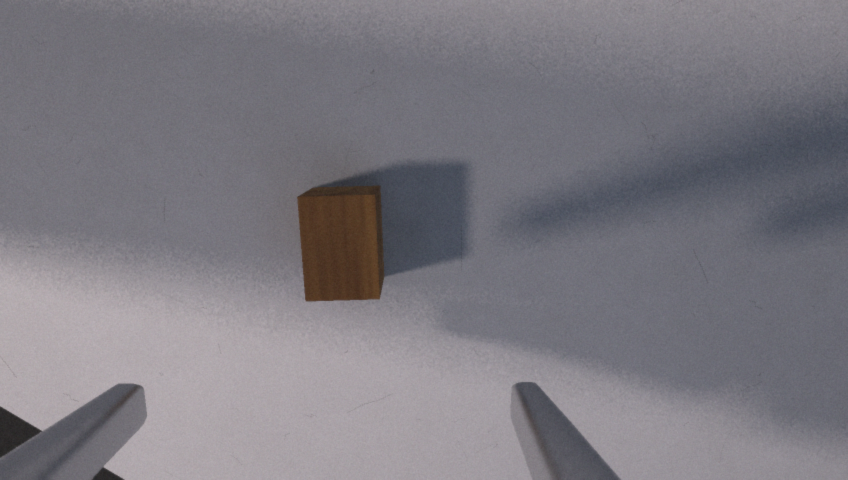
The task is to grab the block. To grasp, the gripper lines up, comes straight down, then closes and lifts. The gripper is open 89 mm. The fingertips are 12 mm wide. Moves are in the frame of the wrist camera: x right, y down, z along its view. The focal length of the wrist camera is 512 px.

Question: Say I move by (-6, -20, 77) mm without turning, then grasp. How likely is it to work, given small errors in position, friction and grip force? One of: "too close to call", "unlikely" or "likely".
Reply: too close to call
